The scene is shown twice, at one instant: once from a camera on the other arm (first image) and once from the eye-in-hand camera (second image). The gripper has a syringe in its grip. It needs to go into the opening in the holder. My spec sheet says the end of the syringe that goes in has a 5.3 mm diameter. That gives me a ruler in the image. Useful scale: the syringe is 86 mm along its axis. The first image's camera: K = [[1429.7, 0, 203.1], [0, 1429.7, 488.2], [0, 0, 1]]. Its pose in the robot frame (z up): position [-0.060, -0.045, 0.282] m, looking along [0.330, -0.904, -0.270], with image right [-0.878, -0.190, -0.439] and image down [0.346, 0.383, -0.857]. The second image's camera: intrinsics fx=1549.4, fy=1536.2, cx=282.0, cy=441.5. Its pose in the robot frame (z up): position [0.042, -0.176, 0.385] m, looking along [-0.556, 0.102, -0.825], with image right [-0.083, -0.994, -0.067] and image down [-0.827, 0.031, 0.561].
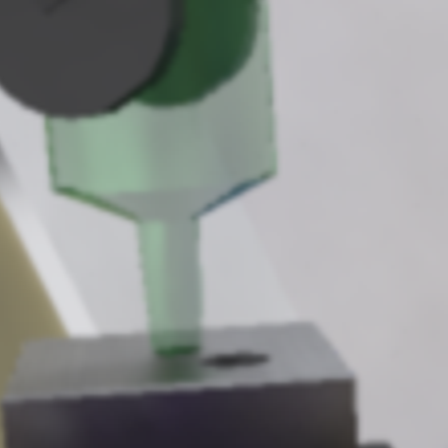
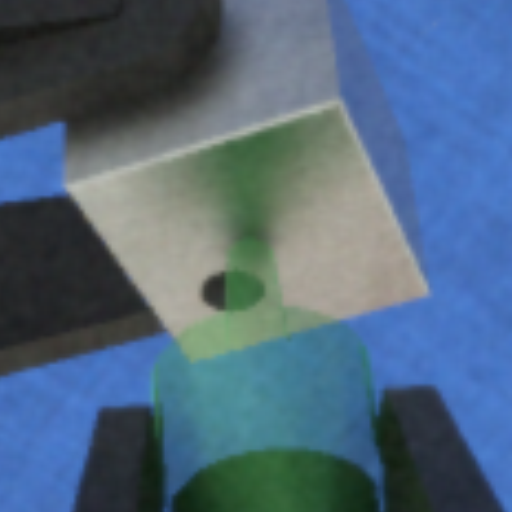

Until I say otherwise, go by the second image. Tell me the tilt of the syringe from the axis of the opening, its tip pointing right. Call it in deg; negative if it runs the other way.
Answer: -1
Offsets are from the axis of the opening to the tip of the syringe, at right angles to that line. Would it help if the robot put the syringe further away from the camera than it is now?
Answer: Yes
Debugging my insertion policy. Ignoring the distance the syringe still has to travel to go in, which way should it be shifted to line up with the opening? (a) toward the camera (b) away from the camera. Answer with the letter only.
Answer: b
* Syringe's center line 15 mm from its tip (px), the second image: (262, 384)
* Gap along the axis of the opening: 0.5 mm
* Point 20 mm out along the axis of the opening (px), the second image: (245, 467)
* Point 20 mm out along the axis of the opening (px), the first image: (221, 111)
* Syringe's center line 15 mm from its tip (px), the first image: (163, 170)
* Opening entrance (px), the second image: (232, 291)
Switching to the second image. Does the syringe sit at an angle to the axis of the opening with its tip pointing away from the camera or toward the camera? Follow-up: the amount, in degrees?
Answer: Away, 1°
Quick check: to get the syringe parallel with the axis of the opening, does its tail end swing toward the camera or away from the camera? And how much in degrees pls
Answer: Away, 1°
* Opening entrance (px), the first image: (234, 360)
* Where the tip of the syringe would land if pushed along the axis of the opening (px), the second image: (250, 251)
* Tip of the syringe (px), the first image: (177, 350)
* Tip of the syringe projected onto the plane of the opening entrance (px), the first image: (177, 356)
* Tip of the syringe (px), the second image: (250, 254)
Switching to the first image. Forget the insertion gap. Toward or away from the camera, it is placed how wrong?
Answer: Too far away from the camera
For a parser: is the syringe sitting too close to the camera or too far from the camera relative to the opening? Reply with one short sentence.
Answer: It is too far from the camera.
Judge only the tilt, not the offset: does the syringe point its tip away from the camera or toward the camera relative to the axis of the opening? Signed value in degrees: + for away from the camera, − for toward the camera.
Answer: -1
